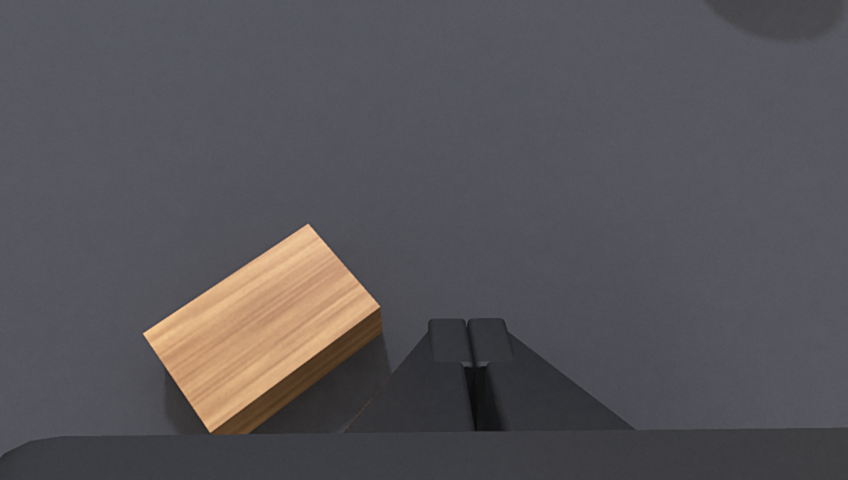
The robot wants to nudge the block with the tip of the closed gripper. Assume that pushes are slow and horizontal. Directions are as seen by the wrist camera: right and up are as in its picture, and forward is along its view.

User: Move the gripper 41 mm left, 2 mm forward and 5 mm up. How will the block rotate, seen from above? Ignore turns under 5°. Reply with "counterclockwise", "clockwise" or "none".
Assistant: counterclockwise

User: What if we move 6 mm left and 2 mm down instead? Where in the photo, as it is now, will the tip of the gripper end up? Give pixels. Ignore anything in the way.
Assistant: (431, 368)
